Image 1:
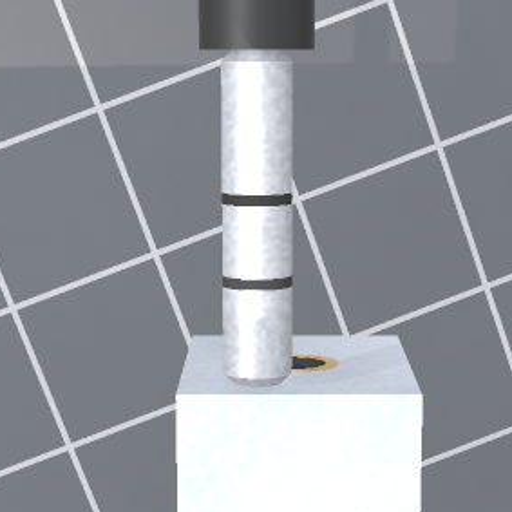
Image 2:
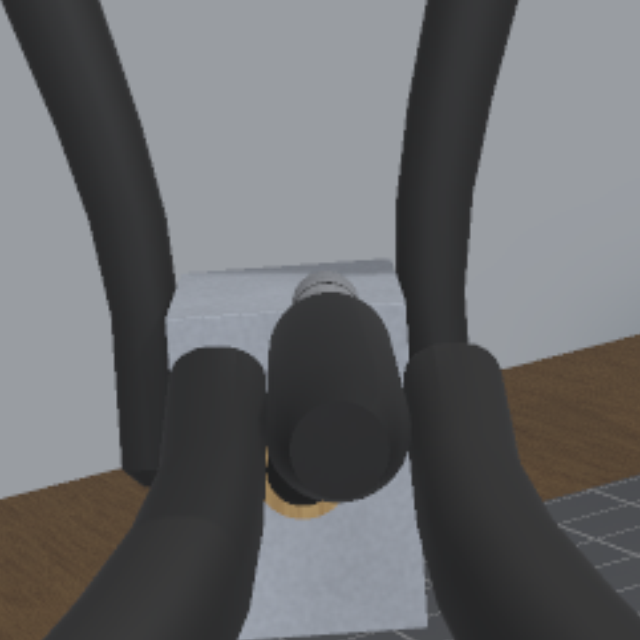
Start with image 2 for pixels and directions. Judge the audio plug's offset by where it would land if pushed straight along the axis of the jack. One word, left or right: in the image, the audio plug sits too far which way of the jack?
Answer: right
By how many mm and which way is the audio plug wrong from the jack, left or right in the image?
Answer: 2 mm right
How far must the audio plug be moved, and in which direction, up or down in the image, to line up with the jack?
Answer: 16 mm down
